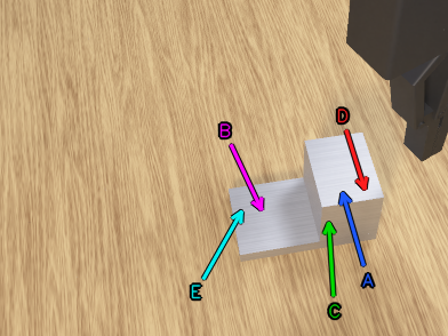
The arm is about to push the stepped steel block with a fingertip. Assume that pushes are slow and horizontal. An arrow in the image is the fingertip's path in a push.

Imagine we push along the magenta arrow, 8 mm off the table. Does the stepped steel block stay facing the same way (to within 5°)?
No.
